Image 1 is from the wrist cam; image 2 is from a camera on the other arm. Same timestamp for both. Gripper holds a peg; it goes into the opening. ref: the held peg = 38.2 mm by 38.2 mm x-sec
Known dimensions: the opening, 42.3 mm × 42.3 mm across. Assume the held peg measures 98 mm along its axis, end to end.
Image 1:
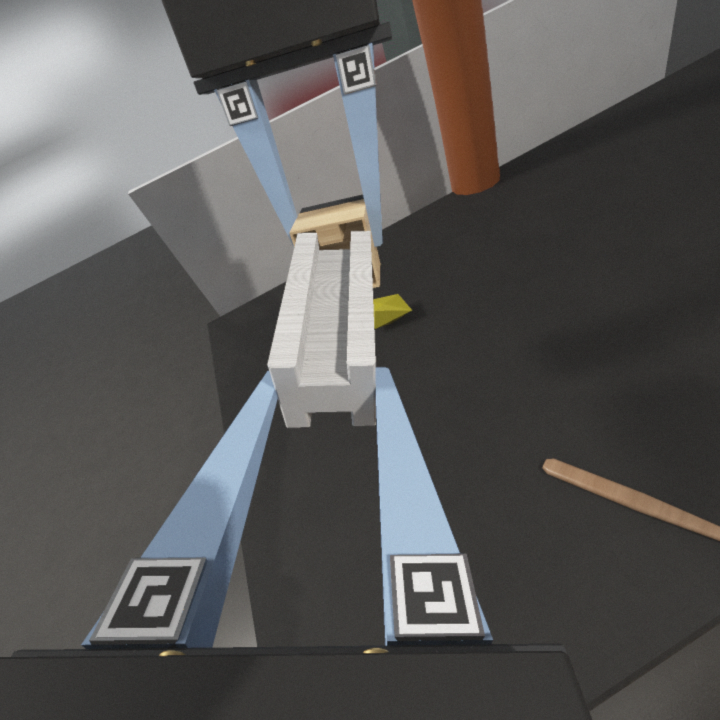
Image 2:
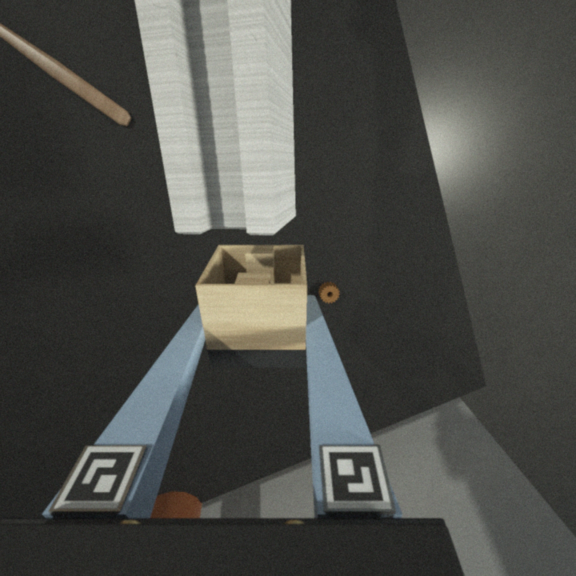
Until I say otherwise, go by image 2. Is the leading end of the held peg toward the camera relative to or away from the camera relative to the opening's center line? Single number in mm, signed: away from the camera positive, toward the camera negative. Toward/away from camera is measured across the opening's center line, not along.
-6.0

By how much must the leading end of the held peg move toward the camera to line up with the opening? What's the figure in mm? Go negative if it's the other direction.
-6.0

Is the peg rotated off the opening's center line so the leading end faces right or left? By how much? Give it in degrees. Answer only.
0°

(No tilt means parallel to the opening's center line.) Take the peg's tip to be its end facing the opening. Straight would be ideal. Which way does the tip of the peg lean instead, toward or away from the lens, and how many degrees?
Toward the lens, 7°

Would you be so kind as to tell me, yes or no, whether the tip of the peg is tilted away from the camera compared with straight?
No

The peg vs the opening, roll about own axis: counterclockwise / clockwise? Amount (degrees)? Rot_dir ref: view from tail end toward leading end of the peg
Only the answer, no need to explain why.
Clockwise, 11°

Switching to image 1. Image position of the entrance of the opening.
(336, 260)

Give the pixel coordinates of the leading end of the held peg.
(337, 263)

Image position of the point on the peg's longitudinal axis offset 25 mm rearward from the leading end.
(335, 289)

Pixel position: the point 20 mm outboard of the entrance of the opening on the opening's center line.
(332, 275)

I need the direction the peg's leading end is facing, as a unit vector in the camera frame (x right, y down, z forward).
[-0.01, -0.72, 0.69]

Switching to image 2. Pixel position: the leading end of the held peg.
(241, 225)

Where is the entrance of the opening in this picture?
(256, 262)

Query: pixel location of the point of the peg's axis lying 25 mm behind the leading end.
(236, 159)

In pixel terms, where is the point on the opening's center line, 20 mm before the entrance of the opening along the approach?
(253, 220)

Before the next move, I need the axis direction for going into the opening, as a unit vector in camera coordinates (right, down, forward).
[0.01, 0.87, 0.50]

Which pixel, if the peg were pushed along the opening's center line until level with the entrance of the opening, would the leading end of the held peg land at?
(245, 268)

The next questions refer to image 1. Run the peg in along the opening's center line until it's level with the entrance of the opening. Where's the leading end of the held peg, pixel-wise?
(340, 249)
